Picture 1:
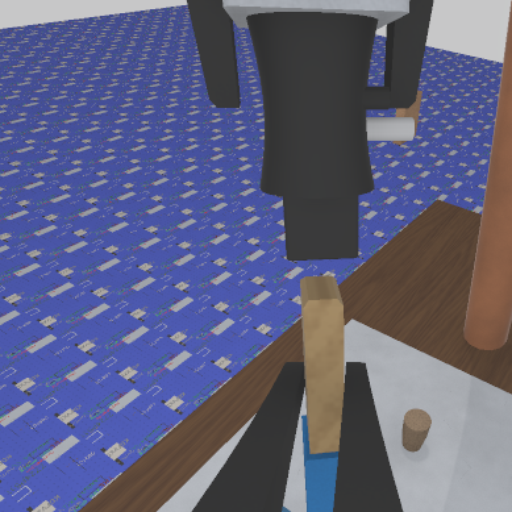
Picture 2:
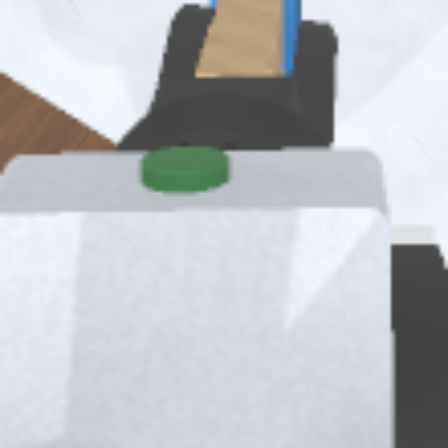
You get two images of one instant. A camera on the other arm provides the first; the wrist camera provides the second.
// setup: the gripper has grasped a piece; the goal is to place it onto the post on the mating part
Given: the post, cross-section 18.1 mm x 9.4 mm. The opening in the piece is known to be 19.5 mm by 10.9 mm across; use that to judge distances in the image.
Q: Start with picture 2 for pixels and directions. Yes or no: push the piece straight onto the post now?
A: Yes. It's lined up and straight, so push it straight on.
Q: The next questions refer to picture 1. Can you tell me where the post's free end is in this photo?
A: (320, 287)
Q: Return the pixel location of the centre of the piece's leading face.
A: (319, 243)
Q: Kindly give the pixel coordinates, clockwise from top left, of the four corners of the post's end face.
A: (305, 276), (330, 275), (337, 298), (308, 300)
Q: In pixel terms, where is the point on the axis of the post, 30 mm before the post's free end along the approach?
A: (316, 161)
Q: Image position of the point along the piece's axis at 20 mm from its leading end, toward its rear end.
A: (316, 155)
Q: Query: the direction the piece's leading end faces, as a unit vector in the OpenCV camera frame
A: [-0.01, 0.90, 0.43]
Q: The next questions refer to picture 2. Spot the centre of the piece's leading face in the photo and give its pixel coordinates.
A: (231, 178)
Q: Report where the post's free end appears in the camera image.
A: (236, 147)
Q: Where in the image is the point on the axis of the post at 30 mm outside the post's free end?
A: (221, 238)
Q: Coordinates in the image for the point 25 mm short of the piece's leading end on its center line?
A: (217, 262)
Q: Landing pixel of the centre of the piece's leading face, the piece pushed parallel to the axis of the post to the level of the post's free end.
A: (236, 147)
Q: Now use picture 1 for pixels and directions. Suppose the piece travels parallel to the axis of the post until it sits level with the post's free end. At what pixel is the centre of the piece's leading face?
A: (320, 287)
